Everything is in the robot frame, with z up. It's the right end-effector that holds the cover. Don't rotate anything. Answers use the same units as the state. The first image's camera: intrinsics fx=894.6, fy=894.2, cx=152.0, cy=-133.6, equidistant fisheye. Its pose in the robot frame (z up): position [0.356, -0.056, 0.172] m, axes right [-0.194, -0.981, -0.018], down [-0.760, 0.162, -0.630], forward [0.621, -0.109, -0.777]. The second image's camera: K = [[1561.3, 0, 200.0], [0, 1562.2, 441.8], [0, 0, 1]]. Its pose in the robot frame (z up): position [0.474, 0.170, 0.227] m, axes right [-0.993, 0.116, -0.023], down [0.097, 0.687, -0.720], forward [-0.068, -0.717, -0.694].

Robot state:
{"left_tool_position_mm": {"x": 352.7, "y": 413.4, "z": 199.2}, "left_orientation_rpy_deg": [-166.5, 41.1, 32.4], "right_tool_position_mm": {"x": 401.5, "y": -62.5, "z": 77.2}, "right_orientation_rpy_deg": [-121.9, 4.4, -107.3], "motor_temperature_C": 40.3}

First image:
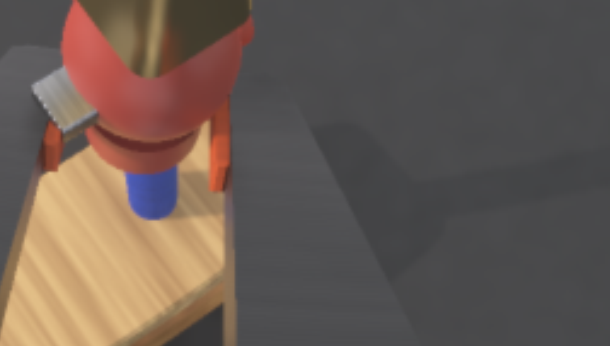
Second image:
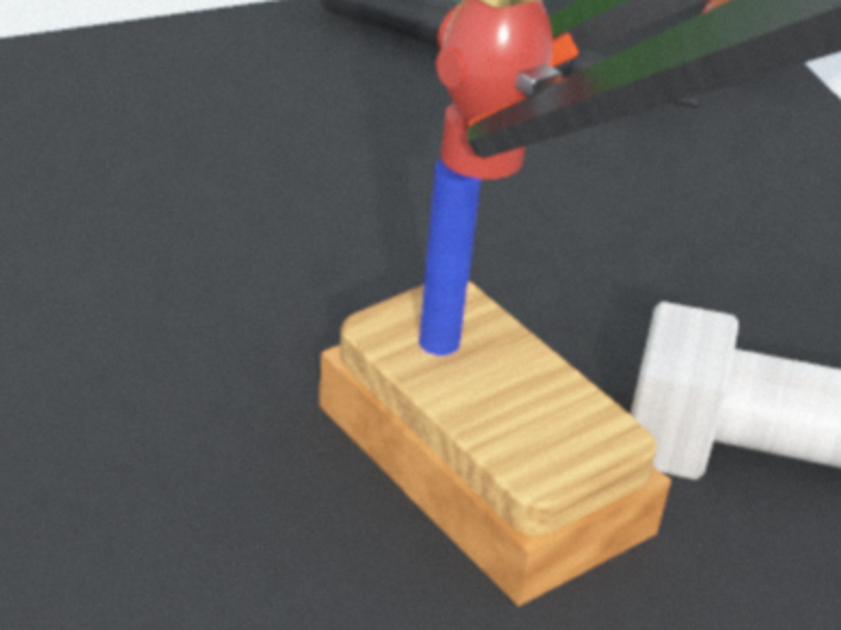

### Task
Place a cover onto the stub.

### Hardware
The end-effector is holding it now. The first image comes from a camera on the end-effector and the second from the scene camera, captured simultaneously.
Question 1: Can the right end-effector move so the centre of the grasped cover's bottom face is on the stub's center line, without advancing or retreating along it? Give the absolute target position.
{"x": 405.2, "y": -63.8, "z": 77.2}
